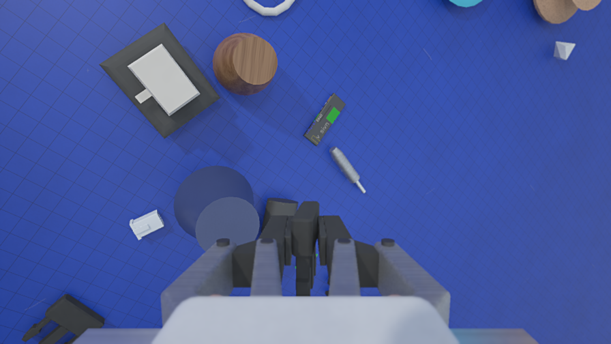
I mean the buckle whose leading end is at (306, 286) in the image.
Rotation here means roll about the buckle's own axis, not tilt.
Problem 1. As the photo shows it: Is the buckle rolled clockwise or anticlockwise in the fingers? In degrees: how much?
clockwise, 7°
